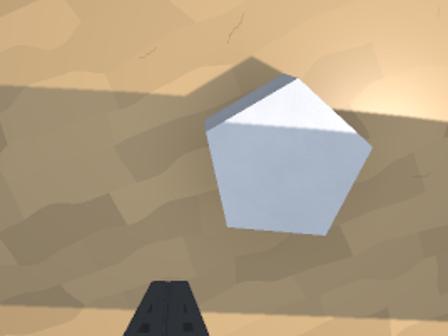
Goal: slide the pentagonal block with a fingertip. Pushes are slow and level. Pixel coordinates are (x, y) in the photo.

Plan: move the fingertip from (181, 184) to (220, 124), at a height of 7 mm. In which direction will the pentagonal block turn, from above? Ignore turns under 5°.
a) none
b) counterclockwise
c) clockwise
c

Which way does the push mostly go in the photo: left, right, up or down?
up
